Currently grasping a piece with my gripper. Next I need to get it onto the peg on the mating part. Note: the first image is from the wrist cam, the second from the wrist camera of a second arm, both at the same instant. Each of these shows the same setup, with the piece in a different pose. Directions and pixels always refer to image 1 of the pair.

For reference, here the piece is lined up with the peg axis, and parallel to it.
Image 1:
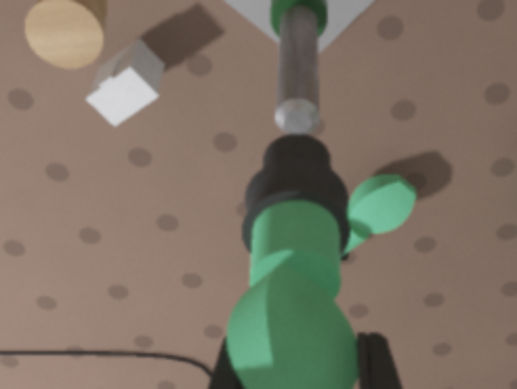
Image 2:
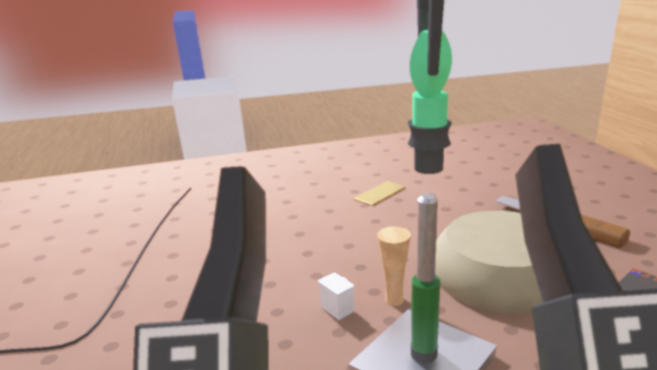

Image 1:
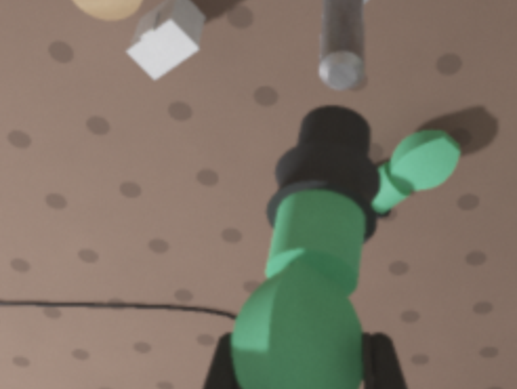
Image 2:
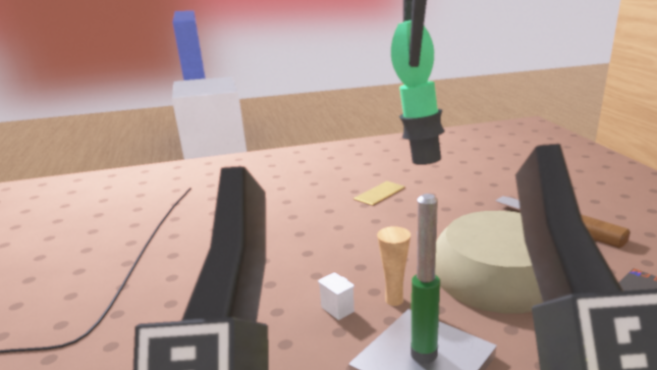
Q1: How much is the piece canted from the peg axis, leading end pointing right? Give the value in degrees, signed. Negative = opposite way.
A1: +5.7

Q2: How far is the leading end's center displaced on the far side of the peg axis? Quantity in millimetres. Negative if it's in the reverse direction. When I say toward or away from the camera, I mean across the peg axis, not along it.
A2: +1

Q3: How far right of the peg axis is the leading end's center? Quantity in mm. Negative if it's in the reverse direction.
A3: -1

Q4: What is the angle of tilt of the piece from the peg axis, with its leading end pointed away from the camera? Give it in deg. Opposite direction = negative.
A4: -7.4

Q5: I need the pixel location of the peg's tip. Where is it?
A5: (342, 75)

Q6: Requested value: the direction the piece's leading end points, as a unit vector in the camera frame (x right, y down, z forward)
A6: [0.15, -0.76, 0.63]

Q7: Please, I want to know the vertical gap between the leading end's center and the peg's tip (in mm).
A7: 20

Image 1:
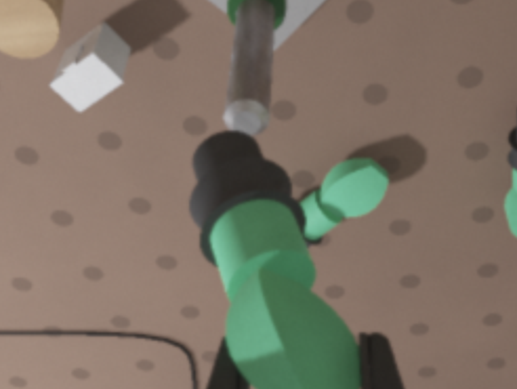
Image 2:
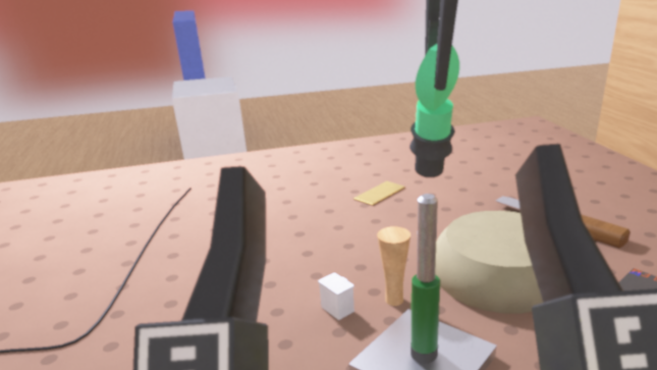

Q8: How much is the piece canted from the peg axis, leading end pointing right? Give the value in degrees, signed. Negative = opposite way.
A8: -16.7

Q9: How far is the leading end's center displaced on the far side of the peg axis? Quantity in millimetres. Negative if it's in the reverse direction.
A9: 0

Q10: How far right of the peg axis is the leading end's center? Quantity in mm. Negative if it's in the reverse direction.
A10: -4

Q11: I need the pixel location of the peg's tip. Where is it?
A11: (246, 123)

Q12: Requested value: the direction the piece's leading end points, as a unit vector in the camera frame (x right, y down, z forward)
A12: [-0.28, -0.65, 0.71]

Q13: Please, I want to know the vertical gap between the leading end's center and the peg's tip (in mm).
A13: 14

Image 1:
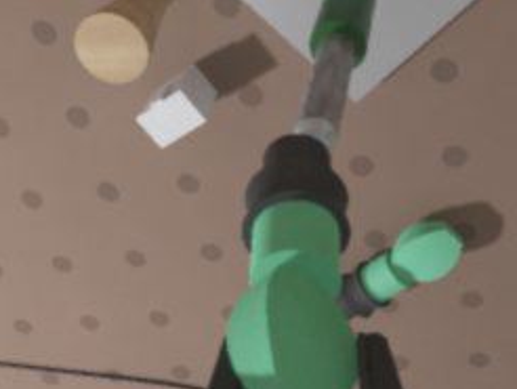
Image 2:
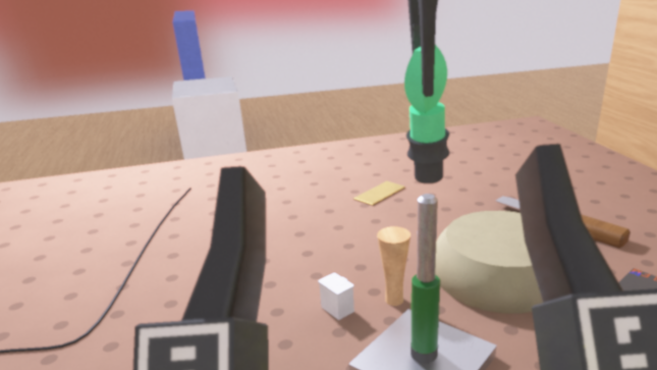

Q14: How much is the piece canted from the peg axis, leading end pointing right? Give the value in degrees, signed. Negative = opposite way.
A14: -8.6

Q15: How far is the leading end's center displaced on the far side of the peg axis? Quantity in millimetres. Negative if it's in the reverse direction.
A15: 0

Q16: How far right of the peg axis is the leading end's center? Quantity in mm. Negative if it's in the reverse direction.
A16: -3

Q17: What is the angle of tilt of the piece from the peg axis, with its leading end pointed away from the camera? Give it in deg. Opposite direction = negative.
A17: -2.5

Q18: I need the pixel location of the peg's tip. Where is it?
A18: (314, 141)

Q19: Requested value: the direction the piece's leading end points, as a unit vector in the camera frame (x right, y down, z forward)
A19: [0.01, -0.64, 0.77]

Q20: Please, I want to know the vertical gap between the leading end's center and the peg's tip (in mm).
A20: 10

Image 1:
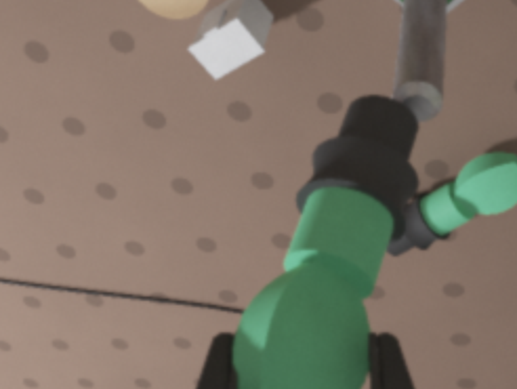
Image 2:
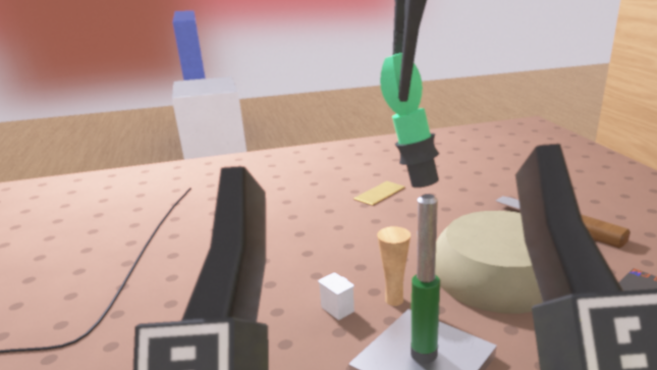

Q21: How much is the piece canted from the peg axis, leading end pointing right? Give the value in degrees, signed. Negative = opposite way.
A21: +9.6

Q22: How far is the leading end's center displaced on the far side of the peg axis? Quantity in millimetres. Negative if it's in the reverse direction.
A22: 0

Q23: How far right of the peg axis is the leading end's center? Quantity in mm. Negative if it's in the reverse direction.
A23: -7

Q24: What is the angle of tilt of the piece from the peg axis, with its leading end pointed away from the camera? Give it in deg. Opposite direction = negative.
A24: -12.7

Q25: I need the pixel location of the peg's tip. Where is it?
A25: (416, 108)

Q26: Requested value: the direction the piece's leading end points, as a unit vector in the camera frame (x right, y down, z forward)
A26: [0.31, -0.80, 0.51]

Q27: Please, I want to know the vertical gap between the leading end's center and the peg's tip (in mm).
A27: 5

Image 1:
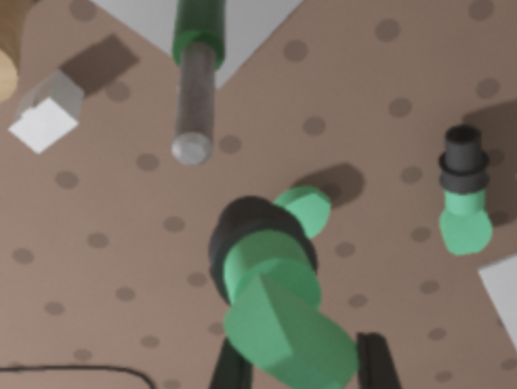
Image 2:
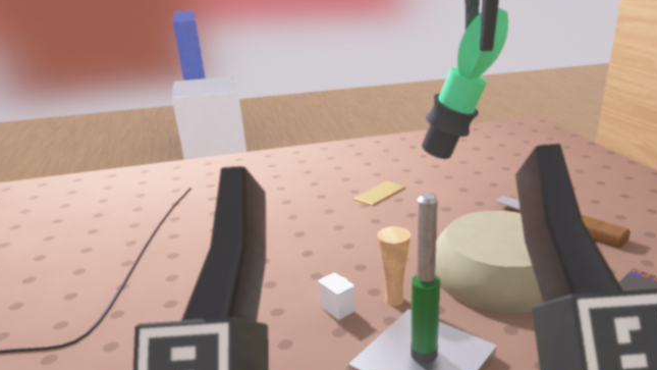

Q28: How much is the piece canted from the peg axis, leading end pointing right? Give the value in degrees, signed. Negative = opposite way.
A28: -6.3

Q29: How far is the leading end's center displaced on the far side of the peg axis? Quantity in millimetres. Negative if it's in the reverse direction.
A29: -2

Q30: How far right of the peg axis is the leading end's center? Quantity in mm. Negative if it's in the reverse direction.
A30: +14

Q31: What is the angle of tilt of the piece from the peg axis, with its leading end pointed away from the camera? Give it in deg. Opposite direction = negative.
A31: +19.7

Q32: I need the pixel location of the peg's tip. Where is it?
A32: (192, 153)

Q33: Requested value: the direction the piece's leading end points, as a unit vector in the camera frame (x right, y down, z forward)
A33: [-0.19, -0.34, 0.92]

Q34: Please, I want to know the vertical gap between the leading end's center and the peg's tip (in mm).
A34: 30
